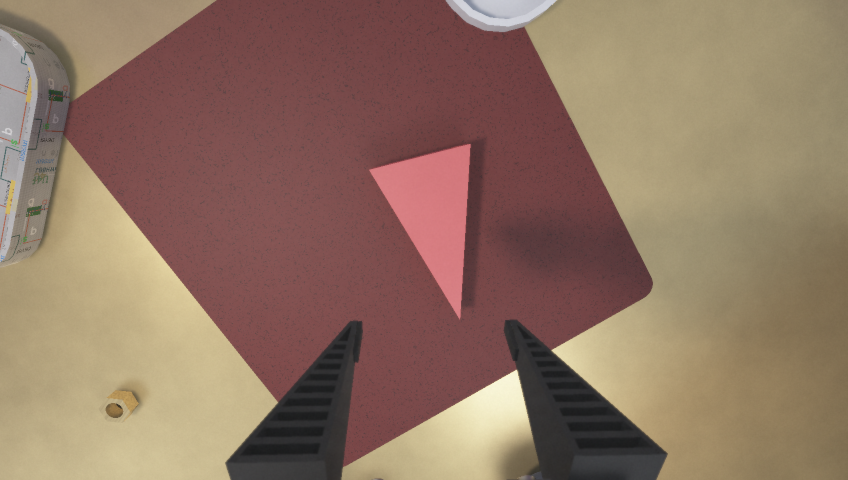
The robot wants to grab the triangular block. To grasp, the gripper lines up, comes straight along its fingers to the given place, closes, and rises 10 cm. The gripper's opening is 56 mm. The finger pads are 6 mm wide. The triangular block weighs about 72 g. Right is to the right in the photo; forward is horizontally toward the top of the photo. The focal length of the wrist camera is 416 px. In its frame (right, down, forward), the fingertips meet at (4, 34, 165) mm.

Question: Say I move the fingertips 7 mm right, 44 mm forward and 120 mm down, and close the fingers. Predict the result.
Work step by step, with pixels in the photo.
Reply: Open fingertips: (391, 184) and (476, 185)
Their height above the table: 12 mm
Way in: a finger hits the triangular block at (387, 194).
Answer: A finger hits the triangular block on the way in.

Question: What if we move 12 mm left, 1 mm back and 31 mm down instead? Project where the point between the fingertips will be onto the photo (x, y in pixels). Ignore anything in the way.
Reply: (404, 300)

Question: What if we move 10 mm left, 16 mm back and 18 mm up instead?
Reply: (409, 388)

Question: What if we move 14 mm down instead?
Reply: (431, 311)

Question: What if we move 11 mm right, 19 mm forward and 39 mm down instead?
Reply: (452, 254)
